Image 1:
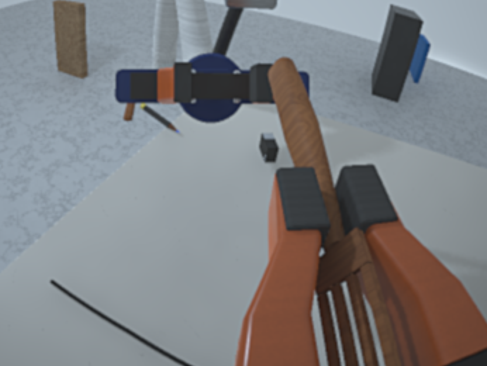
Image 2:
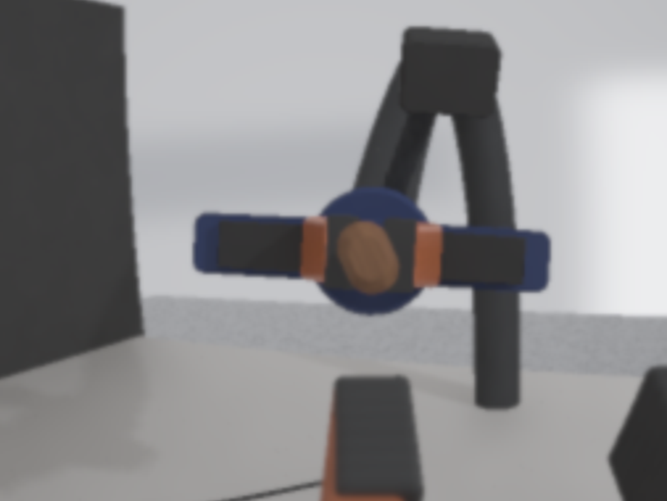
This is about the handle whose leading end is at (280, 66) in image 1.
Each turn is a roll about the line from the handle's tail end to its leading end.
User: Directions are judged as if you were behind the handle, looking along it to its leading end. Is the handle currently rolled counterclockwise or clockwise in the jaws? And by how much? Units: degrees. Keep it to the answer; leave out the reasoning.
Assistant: 27.5° clockwise

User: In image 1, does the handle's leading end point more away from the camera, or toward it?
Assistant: Away

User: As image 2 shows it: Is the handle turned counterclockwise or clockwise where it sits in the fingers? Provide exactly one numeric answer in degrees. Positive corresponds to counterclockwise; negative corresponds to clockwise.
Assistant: 27.5

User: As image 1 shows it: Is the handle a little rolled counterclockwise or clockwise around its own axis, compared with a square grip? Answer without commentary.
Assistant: Clockwise
